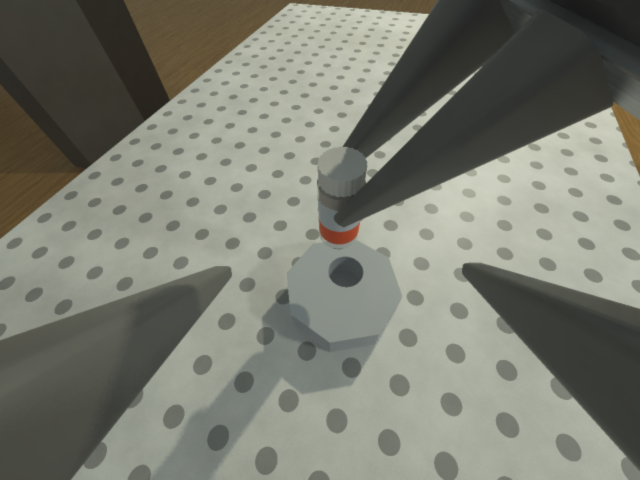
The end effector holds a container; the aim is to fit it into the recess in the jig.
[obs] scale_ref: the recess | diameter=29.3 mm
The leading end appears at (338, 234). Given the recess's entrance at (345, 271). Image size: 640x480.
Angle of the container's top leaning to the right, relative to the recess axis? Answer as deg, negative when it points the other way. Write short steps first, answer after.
Leading end at (338, 234)
50 mm back along its center line: (341, 186)
If it were straight, that would be at (340, 183)
The difference has a component of 1.0 px to the right
At about 1.71 px/mm, that's 1.0 / 1.71 = 0.6 mm
Its top leans asin(0.6 / 50) = 1° that way, so its leading end points to the left
Answer: 1

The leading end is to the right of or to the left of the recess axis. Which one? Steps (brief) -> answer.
Leading end at (338, 234), recess at (345, 271)
Gap along the axis ≈ 42.1 mm
Pushed straight in, it lands at (337, 264)
Its miss has a component of 8.5 px to the left
Scale that way ≈ 1.2 px/mm
Offset = 8.5 / 1.2 = 7.1 mm
Answer: Left

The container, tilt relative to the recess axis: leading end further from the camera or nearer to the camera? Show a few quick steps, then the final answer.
If it were straight, the container would be seen about 37° from end-on
It's seen about 34° from end-on
Its top leans 37 - 34 = 3° nearer to the camera, so its leading end points further from the camera
Answer: Further

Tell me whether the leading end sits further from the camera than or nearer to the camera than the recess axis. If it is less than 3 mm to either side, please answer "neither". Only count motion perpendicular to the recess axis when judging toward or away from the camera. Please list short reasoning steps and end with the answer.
Leading end at (338, 234), recess at (345, 271)
Gap along the axis ≈ 42.1 mm
Pushed straight in, it lands at (337, 264)
Its miss has a component of 6.5 px further from the camera
Scale that way ≈ 1.03 px/mm
Offset = 6.5 / 1.03 = 6.3 mm
Answer: Further

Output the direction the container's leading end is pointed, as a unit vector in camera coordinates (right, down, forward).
[0.02, 0.55, 0.84]

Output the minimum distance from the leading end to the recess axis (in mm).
9.5 mm
